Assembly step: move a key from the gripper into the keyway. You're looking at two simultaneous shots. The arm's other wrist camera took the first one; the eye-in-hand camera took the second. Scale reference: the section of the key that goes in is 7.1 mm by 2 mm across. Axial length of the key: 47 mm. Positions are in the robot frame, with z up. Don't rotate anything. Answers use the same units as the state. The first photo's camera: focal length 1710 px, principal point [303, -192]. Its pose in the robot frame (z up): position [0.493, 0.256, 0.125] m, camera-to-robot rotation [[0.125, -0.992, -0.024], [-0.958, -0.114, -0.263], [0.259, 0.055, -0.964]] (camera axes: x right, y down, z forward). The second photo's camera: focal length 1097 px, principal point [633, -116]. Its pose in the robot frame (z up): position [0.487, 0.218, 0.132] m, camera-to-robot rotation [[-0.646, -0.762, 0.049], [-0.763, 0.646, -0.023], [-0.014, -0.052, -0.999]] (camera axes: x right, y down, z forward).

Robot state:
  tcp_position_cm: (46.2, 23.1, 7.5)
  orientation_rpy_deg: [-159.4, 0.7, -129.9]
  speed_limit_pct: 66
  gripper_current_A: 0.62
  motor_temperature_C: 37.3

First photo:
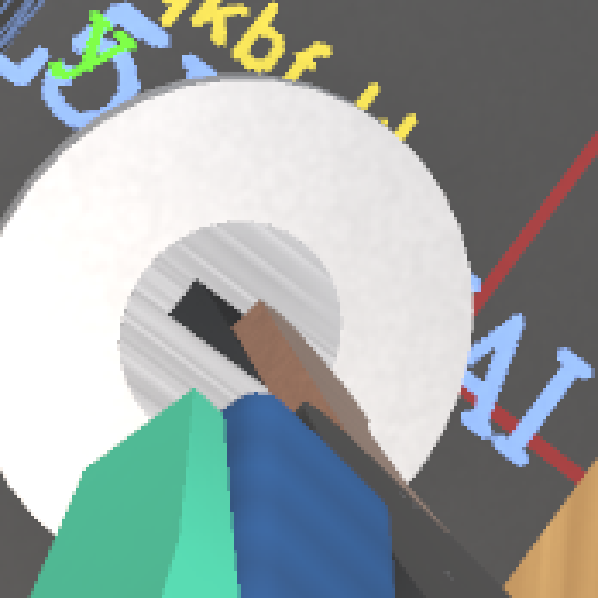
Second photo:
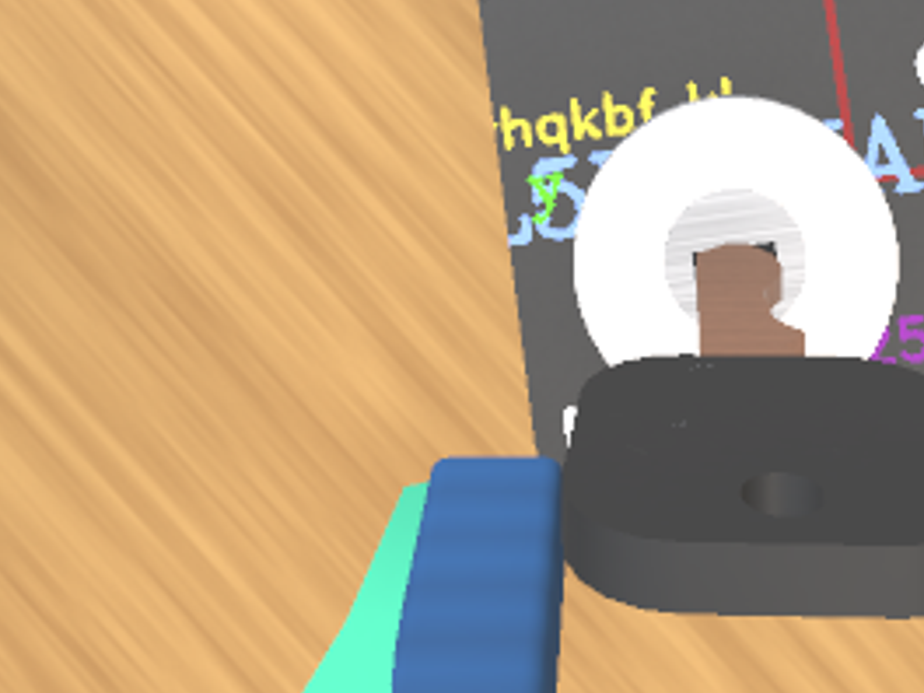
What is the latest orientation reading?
[-159.4, 0.7, -129.9]
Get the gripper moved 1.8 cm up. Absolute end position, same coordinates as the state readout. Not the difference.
(46.2, 23.1, 9.3)
